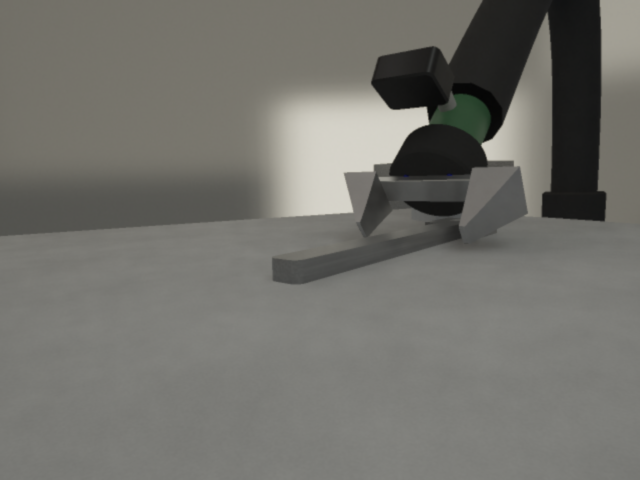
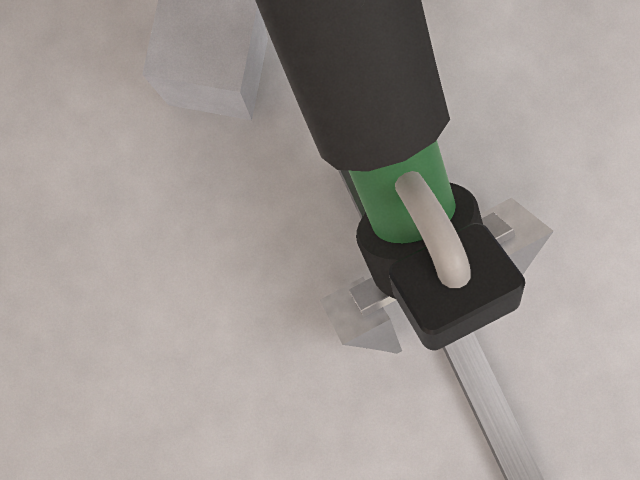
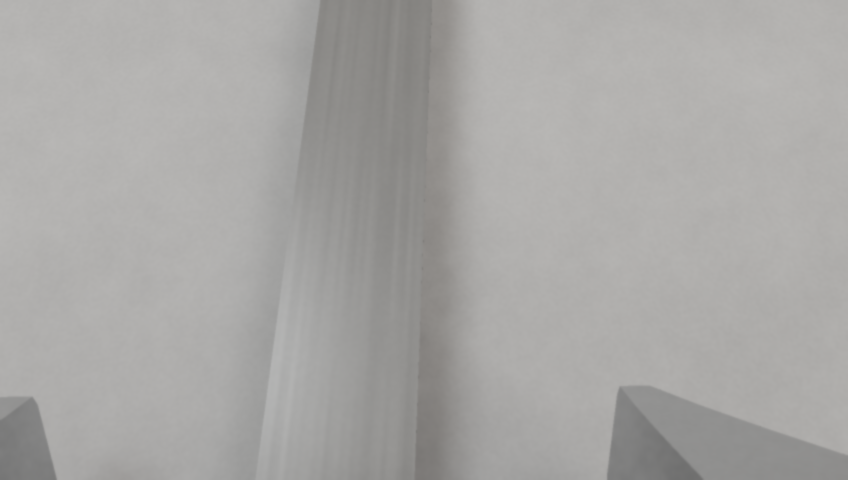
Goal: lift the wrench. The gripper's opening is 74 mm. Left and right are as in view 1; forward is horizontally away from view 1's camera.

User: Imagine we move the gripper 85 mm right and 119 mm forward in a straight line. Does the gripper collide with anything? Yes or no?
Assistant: Yes
